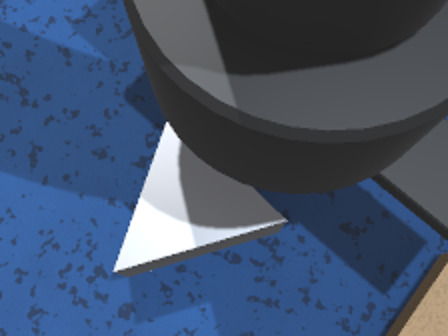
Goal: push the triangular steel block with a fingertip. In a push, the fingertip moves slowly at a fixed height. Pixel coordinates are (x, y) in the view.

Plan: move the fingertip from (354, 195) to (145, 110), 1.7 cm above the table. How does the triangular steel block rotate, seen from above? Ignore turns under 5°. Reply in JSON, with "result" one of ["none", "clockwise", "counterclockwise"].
{"result": "counterclockwise"}
